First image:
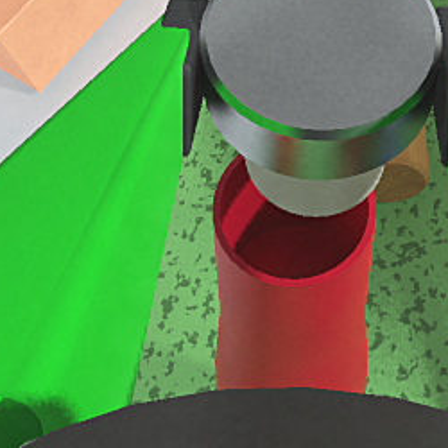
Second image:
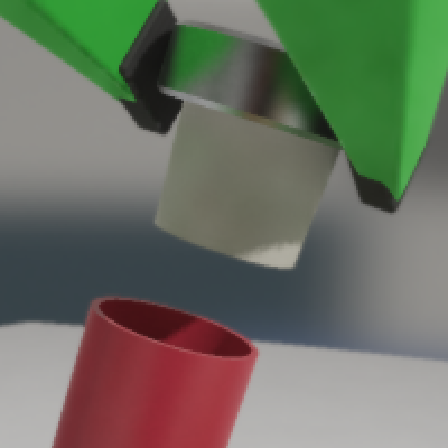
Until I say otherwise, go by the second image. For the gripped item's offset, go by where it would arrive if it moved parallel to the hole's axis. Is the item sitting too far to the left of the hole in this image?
No
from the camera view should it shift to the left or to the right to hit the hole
to the left
